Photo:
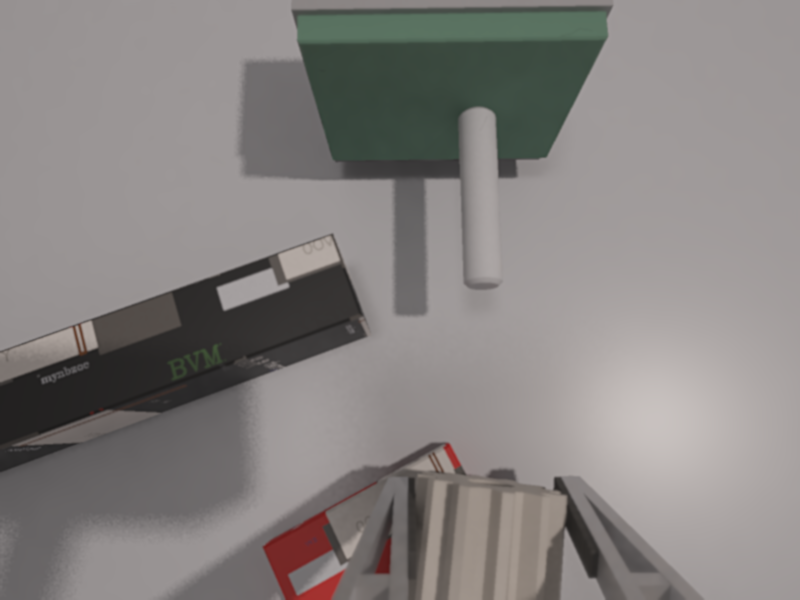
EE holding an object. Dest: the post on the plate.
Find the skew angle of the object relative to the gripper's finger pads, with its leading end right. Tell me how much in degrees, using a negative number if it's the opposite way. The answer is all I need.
7
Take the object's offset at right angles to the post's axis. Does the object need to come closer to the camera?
Yes.
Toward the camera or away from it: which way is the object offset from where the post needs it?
Away
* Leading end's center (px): [490, 483]
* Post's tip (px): [483, 286]
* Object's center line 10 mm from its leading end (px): [485, 539]
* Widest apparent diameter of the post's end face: 31 px
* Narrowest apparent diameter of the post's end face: 8 px
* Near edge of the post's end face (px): [483, 282]
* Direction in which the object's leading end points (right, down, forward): [0.12, -0.97, 0.21]
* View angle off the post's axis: 76°
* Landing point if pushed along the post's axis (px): [483, 293]
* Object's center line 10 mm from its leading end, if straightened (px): [492, 539]
